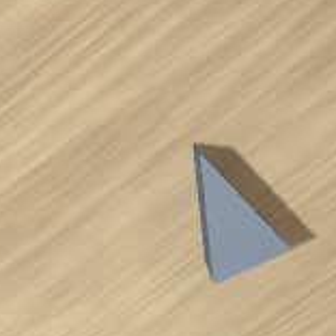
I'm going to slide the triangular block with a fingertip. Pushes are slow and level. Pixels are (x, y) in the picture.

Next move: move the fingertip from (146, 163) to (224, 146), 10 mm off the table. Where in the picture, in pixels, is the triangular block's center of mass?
(229, 220)

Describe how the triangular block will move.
It slides, and turns clockwise by about 45° (seen from above).
